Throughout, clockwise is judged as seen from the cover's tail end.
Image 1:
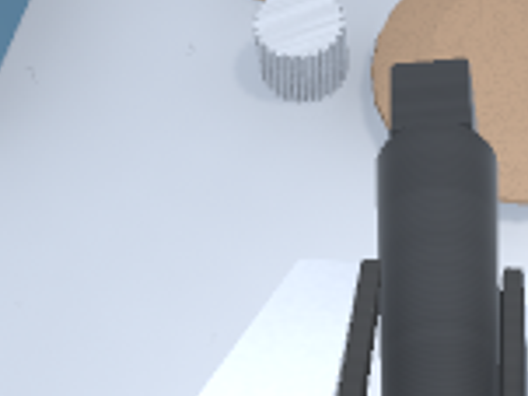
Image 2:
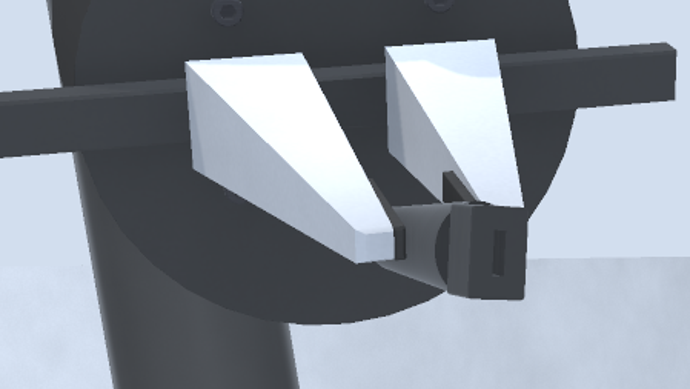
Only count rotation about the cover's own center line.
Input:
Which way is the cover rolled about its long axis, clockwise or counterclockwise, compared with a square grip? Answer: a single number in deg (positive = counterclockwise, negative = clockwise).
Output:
9
